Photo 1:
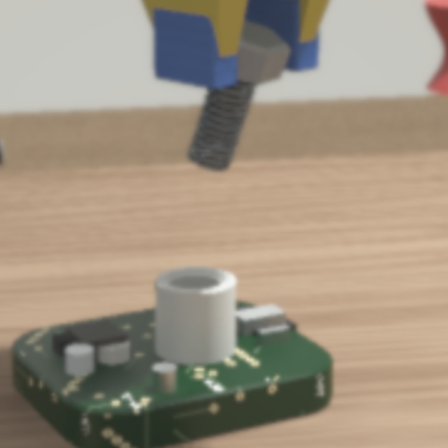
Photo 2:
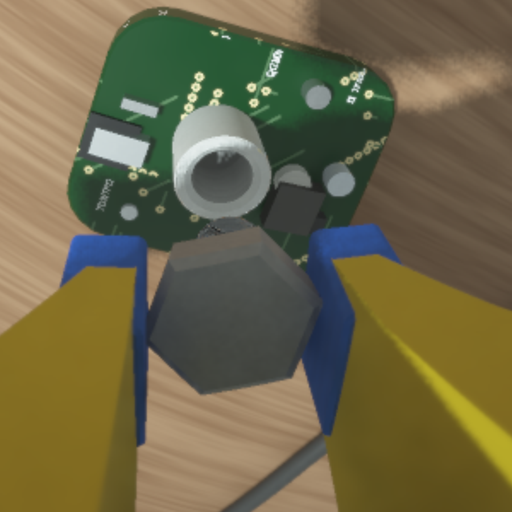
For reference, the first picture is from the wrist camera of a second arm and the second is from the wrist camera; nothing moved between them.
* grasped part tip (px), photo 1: [208, 161]
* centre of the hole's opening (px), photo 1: [195, 278]
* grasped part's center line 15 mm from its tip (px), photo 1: [228, 98]
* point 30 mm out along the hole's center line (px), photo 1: [194, 144]
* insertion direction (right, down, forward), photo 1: [0.00, 0.95, 0.31]
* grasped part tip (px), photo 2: [229, 247]
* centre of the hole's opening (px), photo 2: [222, 180]
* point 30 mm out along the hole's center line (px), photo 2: [241, 275]
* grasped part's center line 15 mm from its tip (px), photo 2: [230, 280]
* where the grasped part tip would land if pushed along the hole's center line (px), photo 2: [215, 167]
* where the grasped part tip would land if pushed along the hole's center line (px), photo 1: [208, 279]
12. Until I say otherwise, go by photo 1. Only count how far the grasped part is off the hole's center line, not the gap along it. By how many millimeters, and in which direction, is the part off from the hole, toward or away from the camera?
1 mm toward the camera
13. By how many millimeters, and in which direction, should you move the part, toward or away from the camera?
1 mm away from the camera
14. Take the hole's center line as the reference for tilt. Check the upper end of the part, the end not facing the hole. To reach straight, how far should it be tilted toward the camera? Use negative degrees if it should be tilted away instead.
-10°
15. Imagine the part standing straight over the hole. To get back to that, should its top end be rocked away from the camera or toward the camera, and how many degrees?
Away from the camera, 10 degrees.
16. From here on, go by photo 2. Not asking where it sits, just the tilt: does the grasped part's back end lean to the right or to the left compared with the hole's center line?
left
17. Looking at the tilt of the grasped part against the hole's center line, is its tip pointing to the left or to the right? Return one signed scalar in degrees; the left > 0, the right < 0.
-2
